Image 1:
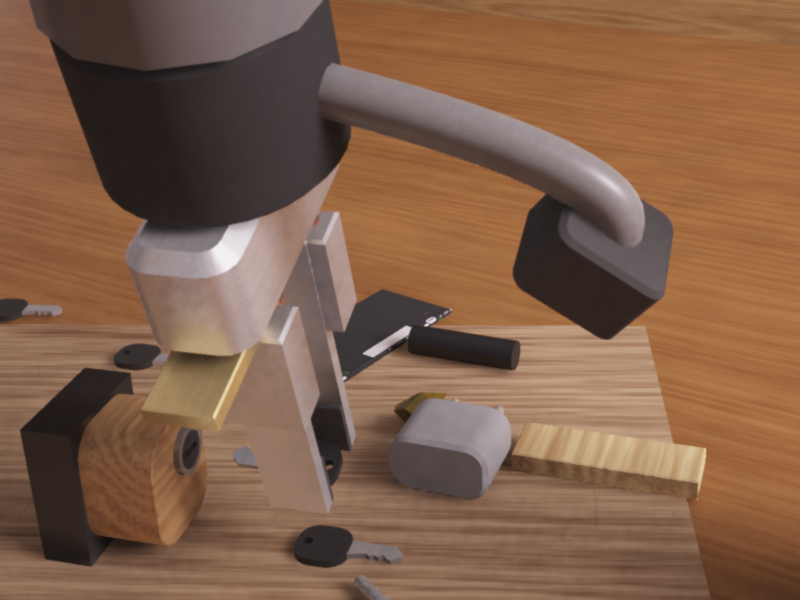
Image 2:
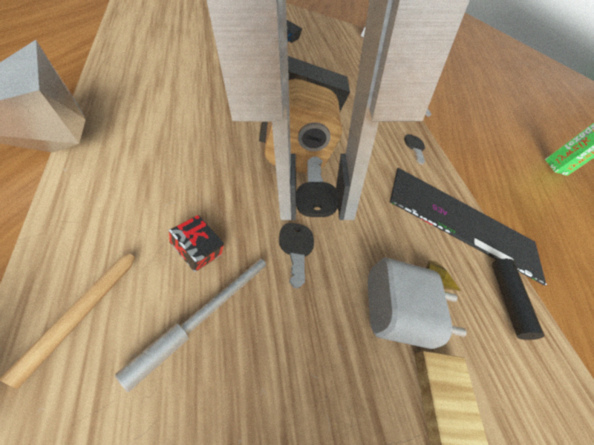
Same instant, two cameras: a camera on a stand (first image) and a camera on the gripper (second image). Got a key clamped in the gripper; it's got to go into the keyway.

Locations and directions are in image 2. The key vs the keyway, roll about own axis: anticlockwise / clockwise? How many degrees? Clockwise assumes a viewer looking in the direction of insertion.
Anticlockwise, 19 deg
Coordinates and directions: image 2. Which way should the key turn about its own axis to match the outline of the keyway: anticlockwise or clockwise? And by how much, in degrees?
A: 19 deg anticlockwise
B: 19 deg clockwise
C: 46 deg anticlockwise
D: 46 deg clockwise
B
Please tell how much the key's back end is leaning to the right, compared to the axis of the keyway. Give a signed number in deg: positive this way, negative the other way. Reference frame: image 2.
0
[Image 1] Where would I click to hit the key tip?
[234, 454]
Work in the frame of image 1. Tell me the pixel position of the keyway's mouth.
[190, 449]
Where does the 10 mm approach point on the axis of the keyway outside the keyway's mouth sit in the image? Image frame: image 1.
[216, 452]
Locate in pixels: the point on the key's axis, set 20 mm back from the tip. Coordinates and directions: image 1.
[287, 461]
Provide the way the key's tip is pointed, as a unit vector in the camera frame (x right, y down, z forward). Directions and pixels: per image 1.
[-0.96, -0.09, 0.26]
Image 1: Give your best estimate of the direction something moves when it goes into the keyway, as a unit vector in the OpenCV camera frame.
[-0.96, -0.09, 0.26]
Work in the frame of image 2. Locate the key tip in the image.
[315, 158]
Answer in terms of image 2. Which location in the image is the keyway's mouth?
[314, 138]
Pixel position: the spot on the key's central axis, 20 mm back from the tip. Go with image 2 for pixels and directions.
[316, 185]
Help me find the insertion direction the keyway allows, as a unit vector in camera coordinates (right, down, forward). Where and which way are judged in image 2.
[0.00, -0.80, 0.61]
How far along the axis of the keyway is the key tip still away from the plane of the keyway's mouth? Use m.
0.0167 m
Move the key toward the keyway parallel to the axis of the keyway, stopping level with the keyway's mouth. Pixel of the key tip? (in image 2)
[314, 138]
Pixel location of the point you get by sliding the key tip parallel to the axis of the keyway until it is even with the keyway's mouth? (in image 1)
[190, 449]
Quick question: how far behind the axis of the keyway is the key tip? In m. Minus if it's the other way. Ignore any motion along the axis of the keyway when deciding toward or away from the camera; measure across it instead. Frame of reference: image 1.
-0.0001
